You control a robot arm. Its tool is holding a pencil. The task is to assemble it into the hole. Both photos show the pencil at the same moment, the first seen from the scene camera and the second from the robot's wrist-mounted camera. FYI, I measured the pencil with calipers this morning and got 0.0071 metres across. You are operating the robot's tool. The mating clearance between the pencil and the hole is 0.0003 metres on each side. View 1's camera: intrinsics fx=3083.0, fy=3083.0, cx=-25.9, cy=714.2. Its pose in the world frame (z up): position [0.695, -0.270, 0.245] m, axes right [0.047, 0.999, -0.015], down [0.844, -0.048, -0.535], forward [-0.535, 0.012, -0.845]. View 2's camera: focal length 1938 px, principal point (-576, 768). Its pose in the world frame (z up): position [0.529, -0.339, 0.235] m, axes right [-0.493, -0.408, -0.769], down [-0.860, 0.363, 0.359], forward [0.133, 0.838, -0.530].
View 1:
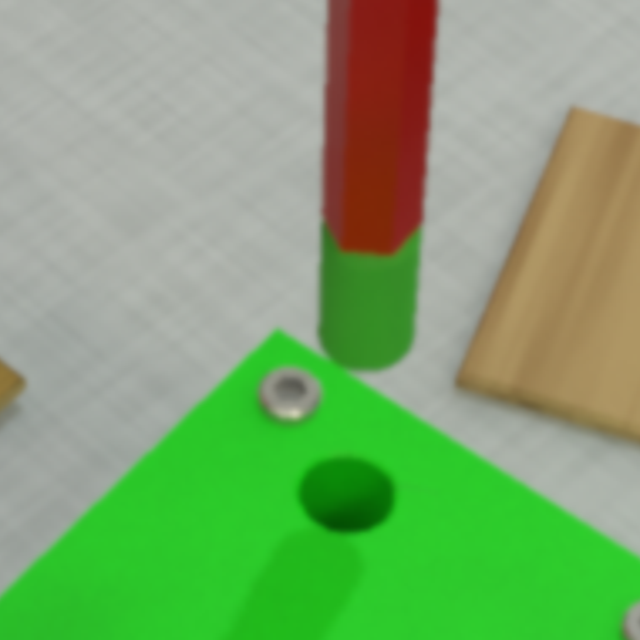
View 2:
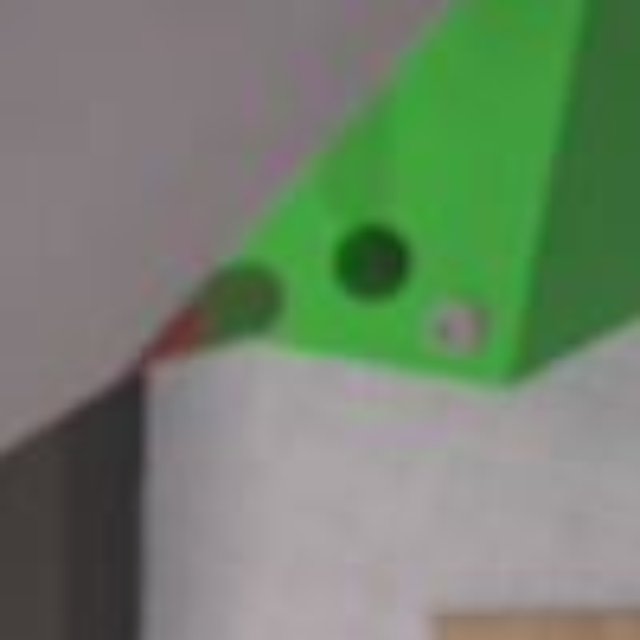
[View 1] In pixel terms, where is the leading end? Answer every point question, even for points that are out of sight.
(365, 341)
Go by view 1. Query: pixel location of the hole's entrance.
(346, 492)
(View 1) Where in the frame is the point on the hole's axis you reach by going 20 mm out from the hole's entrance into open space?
(370, 331)
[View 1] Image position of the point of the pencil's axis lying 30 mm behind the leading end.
(379, 68)
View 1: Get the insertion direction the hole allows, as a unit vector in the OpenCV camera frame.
[0.02, 0.53, 0.84]
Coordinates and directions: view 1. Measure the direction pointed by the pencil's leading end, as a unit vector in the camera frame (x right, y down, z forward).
[0.08, 0.49, 0.87]
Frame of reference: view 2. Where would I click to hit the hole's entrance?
(371, 263)
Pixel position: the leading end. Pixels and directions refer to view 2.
(253, 298)
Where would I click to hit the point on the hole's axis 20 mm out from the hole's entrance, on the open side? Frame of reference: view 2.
(260, 312)
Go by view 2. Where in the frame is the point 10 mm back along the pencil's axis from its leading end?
(195, 315)
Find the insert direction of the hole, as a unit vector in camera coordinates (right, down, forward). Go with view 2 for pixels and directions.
[0.77, -0.36, 0.53]
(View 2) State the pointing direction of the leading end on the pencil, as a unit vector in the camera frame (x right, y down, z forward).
[0.76, -0.29, 0.58]
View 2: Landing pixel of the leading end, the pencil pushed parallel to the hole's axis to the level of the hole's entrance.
(368, 249)
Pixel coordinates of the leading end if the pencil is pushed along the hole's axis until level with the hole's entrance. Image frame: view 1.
(341, 506)
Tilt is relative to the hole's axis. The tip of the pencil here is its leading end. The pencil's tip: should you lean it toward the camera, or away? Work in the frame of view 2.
toward
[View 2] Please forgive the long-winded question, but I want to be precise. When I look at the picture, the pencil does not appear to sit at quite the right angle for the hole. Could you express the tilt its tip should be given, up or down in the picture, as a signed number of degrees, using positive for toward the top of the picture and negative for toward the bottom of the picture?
+4°
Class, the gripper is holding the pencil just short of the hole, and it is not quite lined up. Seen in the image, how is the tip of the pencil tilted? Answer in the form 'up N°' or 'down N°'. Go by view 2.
down 4°
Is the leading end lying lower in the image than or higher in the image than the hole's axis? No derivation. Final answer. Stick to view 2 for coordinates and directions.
Higher
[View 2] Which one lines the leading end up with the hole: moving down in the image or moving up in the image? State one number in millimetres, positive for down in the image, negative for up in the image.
1
